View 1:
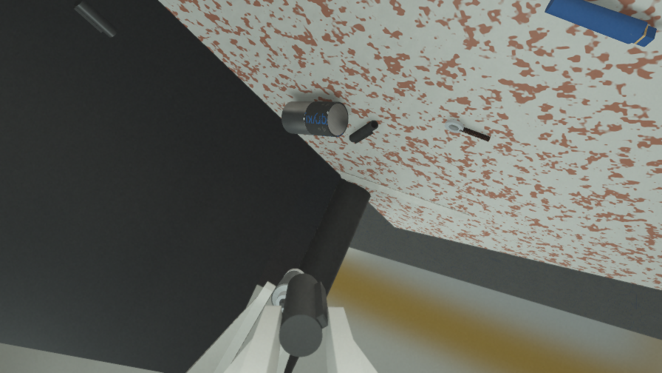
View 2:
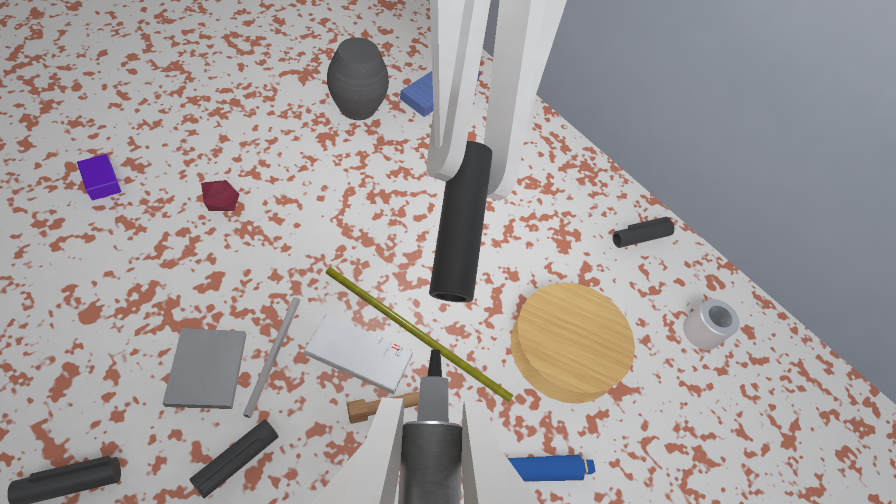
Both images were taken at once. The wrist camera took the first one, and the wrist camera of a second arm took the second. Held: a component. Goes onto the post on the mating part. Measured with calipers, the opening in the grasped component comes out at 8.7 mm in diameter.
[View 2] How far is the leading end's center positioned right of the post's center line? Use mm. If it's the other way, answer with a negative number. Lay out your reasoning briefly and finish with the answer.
Leading end at (450, 297), post at (435, 350)
Gap along the axis ≈ 17.5 mm
Pushed straight on, it lands at (448, 362)
Its miss has a component of 13.4 px right
Scale that way ≈ 4.07 px/mm
Offset = 13.4 / 4.07 = 3.3 mm
Answer: 3.3
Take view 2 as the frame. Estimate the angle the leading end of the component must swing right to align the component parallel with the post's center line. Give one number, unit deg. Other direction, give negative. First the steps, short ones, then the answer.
Leading end at (450, 297)
30 mm back along its center line: (465, 193)
If it were straight, that would be at (454, 198)
The difference has a component of 11.0 px right
At about 3.52 px/mm, that's 11.0 / 3.52 = 3.1 mm
Its back end leans asin(3.1 / 30) = 6° that way, so its leading end points left
Answer: 6
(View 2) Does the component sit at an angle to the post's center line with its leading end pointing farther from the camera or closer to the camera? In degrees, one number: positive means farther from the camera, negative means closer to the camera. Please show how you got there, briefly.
Leading end at (450, 297)
30 mm back along its center line: (465, 193)
If it were straight, that would be at (454, 198)
The difference has a component of 5.8 px closer to the camera
At about 1.69 px/mm, that's 5.8 / 1.69 = 3.4 mm
Its back end leans asin(3.4 / 30) = 7° that way, so its leading end points farther from the camera
Answer: 7
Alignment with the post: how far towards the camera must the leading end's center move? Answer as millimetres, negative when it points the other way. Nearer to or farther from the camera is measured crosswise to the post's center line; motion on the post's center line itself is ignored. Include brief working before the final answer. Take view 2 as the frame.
Leading end at (450, 297), post at (435, 350)
Gap along the axis ≈ 17.5 mm
Pushed straight on, it lands at (448, 362)
Its miss has a component of 11.7 px farther from the camera
Scale that way ≈ 0.89 px/mm
Offset = 11.7 / 0.89 = 13.1 mm
Answer: 13.1
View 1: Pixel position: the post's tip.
(281, 305)
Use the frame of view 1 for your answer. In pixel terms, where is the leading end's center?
(303, 288)
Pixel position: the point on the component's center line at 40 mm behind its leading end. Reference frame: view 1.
(300, 331)
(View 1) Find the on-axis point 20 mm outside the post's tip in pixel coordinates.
(276, 315)
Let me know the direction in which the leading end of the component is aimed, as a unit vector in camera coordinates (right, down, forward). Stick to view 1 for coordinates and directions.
[-0.04, -0.08, 1.00]
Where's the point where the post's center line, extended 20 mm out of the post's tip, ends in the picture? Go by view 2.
(439, 270)
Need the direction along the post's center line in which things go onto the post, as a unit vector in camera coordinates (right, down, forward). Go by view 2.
[-0.04, 0.93, -0.37]
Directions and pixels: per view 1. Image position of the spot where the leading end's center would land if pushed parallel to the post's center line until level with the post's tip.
(305, 282)
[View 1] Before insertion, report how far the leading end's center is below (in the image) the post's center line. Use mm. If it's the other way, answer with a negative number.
-9.5
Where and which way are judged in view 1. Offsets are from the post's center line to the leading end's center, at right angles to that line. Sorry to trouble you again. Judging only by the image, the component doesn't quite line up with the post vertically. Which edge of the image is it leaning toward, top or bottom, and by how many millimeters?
Top, 9.5 mm
